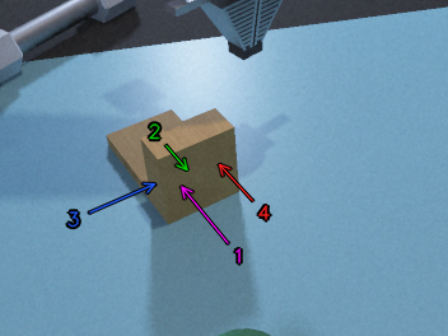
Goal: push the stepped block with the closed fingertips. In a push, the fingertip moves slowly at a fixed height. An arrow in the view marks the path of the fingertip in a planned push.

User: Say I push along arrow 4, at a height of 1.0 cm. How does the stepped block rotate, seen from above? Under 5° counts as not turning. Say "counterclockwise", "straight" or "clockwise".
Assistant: counterclockwise
